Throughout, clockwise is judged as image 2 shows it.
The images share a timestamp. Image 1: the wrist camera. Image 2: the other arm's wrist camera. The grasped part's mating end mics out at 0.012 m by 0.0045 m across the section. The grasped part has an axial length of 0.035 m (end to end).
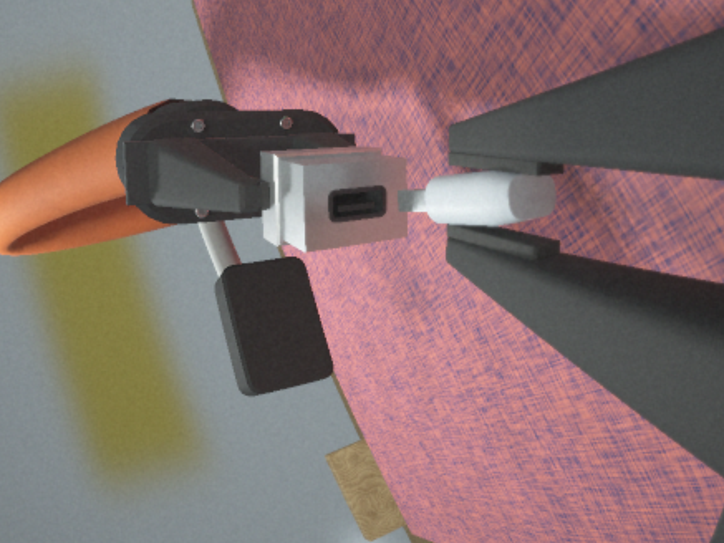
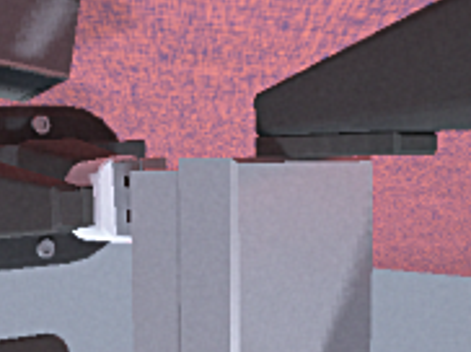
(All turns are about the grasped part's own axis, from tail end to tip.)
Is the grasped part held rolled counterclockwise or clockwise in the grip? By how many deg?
0°
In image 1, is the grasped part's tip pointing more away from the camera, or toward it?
Away
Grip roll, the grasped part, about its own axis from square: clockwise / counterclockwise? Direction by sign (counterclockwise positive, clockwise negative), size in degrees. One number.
0
